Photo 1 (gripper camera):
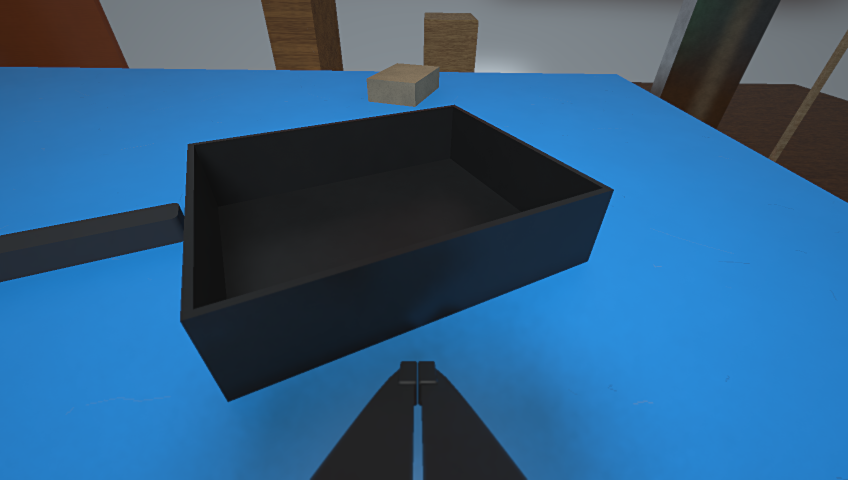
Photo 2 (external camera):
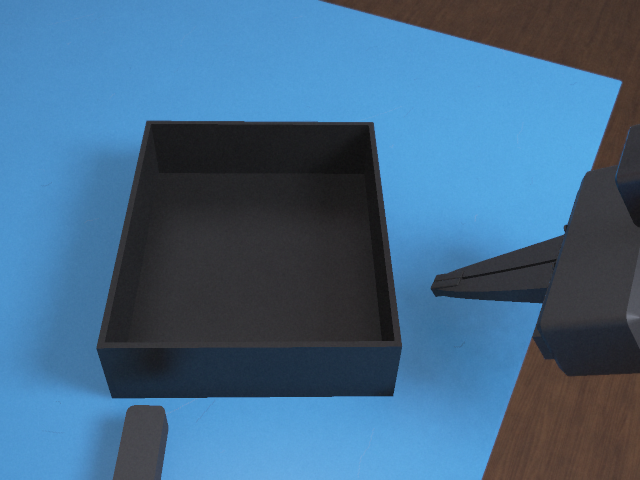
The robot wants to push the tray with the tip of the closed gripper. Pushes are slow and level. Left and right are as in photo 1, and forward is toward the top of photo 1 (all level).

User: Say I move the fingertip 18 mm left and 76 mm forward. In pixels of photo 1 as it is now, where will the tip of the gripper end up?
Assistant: [388, 252]

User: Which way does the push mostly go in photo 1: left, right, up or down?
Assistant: up

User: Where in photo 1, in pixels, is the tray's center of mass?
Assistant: [382, 213]

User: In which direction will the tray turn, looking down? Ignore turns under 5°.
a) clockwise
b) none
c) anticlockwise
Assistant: b

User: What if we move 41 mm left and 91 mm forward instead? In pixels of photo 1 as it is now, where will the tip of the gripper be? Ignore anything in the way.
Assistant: [352, 237]

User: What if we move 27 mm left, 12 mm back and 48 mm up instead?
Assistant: [325, 312]

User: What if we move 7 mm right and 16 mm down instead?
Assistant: [434, 393]

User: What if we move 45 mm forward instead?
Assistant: [418, 292]

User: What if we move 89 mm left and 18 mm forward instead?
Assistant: [216, 334]

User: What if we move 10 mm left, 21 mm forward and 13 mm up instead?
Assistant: [395, 309]

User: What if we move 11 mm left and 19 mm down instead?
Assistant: [392, 396]
